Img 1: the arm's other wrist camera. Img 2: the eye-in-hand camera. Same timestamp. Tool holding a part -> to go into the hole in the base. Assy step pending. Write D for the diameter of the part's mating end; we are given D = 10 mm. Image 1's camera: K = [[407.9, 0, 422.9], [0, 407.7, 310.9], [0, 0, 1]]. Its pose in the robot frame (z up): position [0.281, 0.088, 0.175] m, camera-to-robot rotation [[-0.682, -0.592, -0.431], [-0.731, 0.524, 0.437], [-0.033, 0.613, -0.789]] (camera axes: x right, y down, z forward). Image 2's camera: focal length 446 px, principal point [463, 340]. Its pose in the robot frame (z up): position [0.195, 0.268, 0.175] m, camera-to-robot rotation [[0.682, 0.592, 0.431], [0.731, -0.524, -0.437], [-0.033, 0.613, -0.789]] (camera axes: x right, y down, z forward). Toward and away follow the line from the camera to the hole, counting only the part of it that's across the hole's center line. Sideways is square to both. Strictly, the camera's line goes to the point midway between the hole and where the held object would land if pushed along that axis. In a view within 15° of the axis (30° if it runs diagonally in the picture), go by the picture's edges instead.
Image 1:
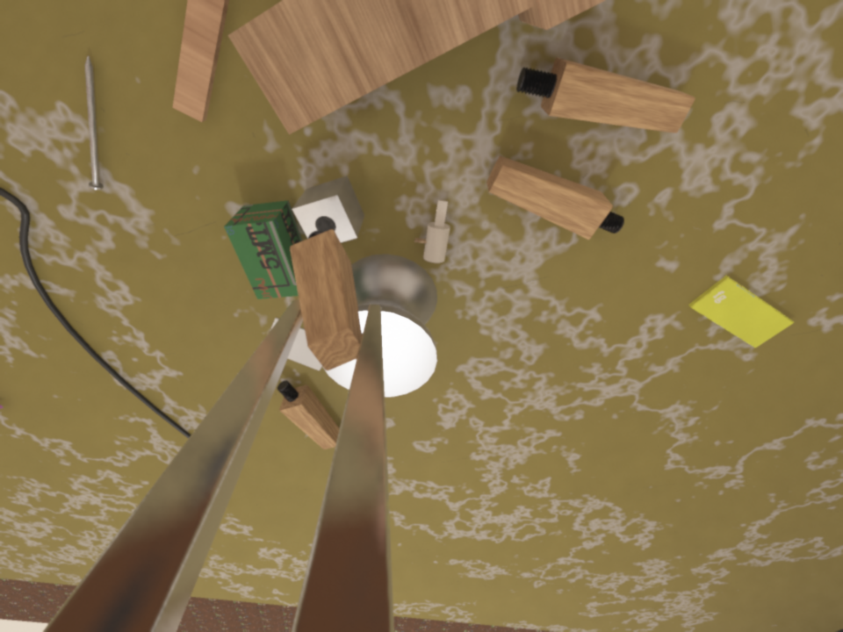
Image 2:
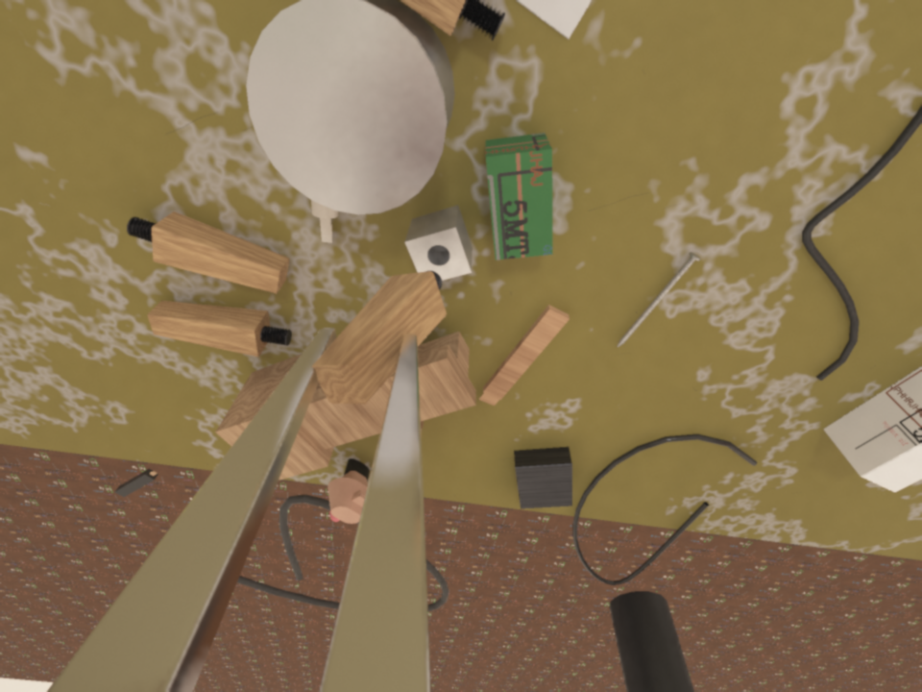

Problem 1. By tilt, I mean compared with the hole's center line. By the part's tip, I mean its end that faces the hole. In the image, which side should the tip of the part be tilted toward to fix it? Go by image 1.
Right
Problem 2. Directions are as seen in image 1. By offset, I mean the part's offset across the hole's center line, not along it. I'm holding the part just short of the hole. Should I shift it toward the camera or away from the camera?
I should shift it away from the camera.
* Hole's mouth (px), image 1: [325, 225]
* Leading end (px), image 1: [318, 239]
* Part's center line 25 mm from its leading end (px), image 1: [323, 269]
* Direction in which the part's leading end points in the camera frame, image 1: [-0.27, -0.63, 0.73]
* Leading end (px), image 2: [432, 280]
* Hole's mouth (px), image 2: [438, 255]
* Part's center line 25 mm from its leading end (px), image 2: [407, 308]
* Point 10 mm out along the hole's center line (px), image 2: [436, 266]
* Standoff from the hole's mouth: 1.87 cm
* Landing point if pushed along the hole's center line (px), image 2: [435, 260]
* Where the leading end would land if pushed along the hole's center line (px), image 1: [327, 221]
